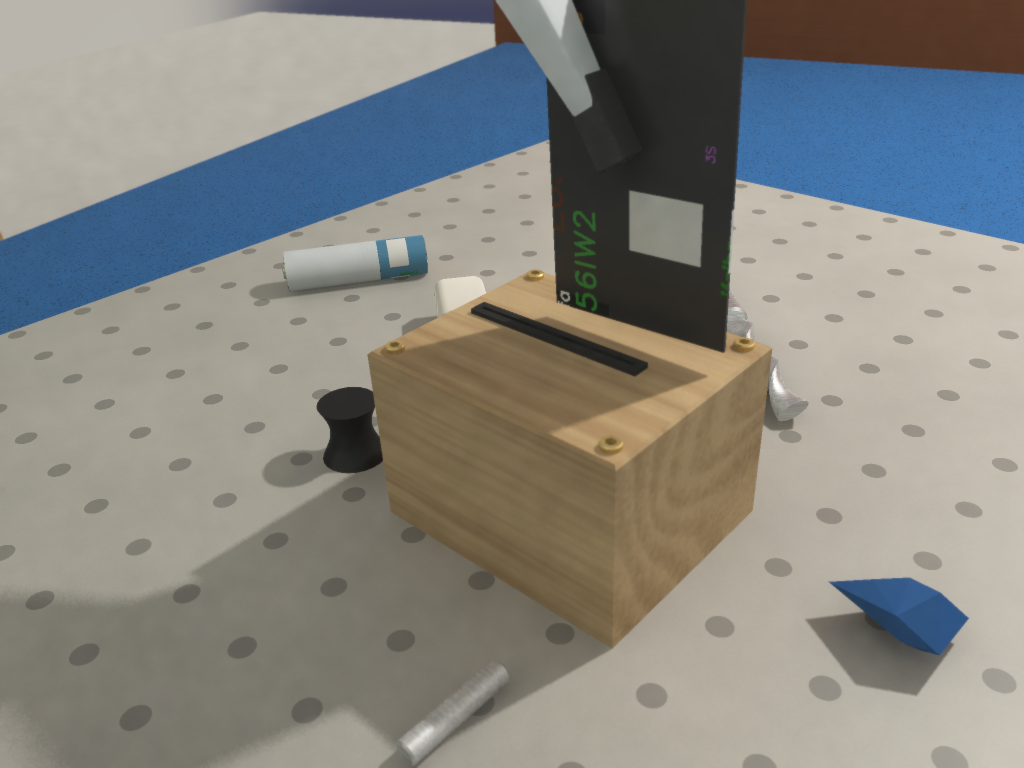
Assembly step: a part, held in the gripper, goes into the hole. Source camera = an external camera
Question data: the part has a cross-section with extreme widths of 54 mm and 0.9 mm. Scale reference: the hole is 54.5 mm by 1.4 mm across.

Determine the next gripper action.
Shift the part 22.3 mm left and 1.3 mm away from the camera. Then guide it straight in.
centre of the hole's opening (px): (553, 334)
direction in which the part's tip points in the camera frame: [0.07, 0.86, 0.50]
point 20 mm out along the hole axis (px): (552, 267)
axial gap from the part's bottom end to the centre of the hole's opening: 3.1 mm
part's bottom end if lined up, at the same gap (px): (553, 324)
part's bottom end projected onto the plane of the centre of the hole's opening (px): (635, 336)
